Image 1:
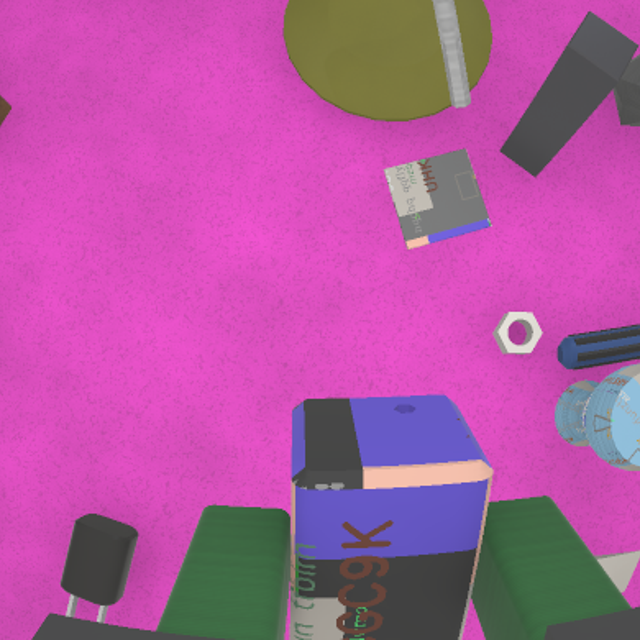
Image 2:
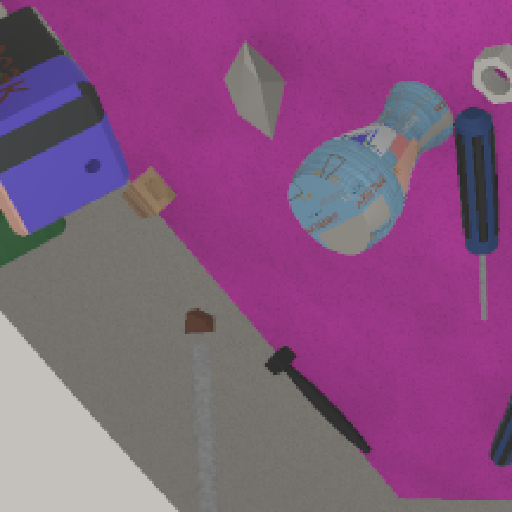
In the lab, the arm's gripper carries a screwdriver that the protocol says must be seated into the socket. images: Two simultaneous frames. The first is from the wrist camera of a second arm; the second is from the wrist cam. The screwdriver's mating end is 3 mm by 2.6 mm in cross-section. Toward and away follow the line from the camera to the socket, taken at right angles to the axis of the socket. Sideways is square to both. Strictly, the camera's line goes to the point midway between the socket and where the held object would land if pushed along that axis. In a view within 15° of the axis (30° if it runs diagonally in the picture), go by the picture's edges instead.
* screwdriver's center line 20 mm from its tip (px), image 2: [205, 431]
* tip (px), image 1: [461, 104]
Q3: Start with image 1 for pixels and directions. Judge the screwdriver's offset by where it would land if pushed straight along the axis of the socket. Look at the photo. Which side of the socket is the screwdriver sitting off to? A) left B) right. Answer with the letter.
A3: B
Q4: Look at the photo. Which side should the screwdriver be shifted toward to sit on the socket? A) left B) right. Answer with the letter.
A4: A
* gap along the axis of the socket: 48.3 mm
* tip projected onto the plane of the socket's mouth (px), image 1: [448, 407]
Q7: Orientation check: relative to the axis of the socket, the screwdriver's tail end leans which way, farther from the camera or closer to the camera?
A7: closer
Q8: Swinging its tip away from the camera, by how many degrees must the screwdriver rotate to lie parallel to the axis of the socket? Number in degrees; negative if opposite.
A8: -21
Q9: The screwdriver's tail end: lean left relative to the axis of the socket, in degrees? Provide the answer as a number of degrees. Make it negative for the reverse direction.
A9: 9
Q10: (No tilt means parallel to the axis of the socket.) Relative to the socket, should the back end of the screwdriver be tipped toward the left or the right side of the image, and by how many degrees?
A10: Toward the right side, 9 degrees
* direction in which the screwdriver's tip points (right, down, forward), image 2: [0.07, -0.41, 0.91]
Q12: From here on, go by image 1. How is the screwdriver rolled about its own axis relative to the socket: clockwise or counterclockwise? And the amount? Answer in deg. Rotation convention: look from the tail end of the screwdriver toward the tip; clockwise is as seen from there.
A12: Unclear from this view: probably between 38° clockwise and 1° clockwise. I'd look again from closer, or from another side.
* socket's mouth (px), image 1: [405, 408]
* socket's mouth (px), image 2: [92, 166]
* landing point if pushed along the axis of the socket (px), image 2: [102, 192]
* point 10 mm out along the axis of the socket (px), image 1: [408, 352]
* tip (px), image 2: [200, 348]
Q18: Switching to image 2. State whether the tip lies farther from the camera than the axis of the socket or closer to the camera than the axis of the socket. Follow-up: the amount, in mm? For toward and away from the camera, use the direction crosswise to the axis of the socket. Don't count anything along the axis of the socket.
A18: 7.0 mm farther
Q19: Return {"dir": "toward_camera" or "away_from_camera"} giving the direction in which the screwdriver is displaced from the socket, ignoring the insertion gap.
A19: {"dir": "away_from_camera"}
